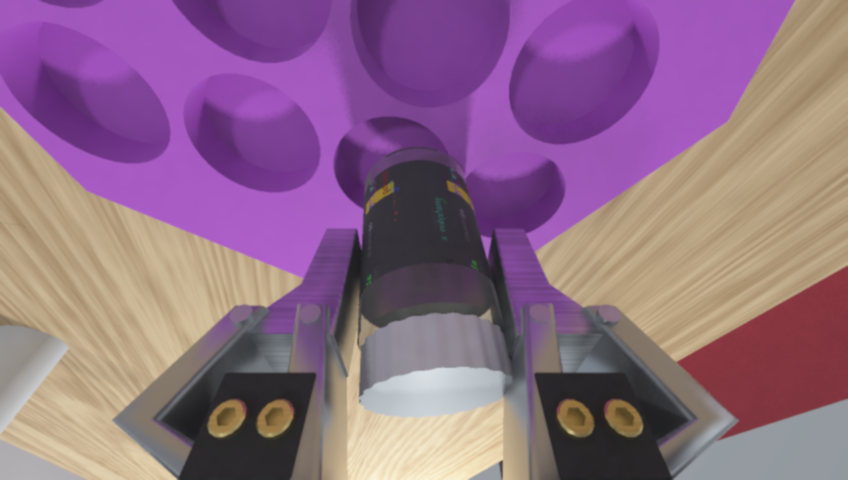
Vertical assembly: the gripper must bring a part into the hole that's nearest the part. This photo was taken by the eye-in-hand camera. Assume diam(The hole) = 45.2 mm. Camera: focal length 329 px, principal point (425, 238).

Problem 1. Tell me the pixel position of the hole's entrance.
(393, 173)
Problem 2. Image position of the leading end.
(415, 187)
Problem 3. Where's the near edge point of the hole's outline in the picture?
(393, 116)
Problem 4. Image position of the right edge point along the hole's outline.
(450, 176)
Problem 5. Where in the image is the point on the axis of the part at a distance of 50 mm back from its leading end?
(427, 296)
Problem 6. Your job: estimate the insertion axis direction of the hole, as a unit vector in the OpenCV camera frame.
[-0.02, -0.70, 0.71]
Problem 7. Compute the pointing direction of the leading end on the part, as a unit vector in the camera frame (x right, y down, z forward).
[-0.09, -0.75, 0.66]
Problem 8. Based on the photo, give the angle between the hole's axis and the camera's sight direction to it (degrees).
33 degrees
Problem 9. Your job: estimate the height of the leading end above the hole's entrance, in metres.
0.0019 m
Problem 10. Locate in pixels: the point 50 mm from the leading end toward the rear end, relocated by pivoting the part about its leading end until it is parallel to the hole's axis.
(415, 290)
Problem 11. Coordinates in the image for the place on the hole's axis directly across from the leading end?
(392, 175)
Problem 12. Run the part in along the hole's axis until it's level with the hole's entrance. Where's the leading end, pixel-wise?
(415, 184)
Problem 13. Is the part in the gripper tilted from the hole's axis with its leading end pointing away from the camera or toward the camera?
Toward
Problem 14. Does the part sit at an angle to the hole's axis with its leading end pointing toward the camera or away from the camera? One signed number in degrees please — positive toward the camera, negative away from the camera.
+4
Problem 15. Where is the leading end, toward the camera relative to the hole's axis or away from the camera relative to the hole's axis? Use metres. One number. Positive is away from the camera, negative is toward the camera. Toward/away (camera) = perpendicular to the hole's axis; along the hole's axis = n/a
+0.0047
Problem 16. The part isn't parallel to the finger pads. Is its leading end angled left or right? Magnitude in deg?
Left, 5 degrees
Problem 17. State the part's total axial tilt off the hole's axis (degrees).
6 degrees
